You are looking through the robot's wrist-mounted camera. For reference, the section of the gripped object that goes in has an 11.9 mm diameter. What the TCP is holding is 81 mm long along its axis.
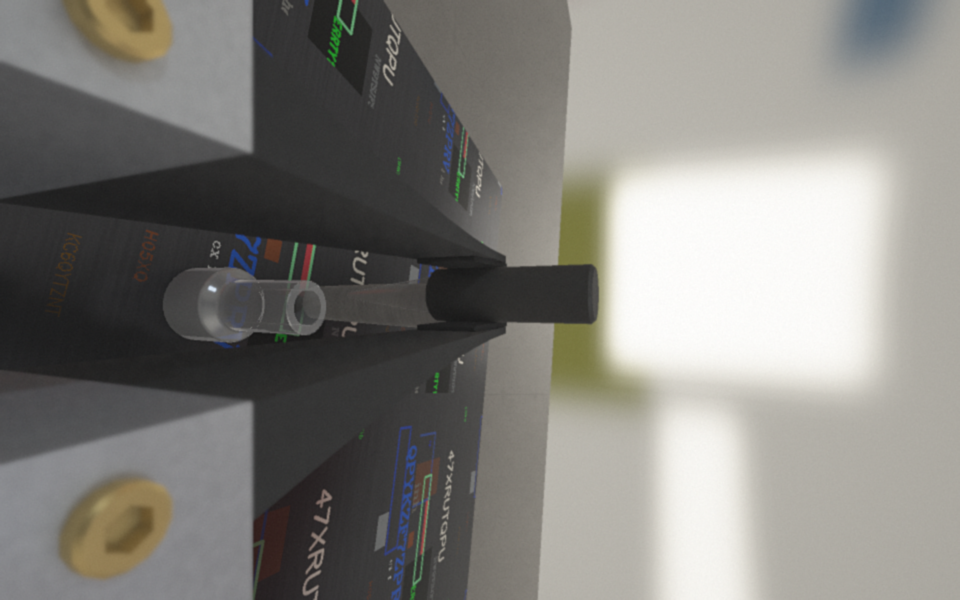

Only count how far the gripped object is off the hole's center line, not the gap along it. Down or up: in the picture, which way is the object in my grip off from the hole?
up
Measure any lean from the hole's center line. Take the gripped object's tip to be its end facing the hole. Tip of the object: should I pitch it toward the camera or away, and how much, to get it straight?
Toward, 2°
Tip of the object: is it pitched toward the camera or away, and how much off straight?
Away, 2°
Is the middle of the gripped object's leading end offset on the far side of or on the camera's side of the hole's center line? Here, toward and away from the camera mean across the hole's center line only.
camera's side
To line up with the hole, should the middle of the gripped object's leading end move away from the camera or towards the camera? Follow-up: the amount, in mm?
away, 10.3 mm
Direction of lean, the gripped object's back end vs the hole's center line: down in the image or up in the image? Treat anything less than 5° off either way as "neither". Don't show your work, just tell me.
neither
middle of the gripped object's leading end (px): (350, 295)
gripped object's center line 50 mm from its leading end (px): (486, 294)
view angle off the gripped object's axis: 51°
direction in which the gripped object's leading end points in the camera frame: [-0.93, 0.00, 0.38]
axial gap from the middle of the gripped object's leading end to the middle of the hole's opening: 27.3 mm
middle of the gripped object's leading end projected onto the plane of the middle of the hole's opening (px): (287, 294)
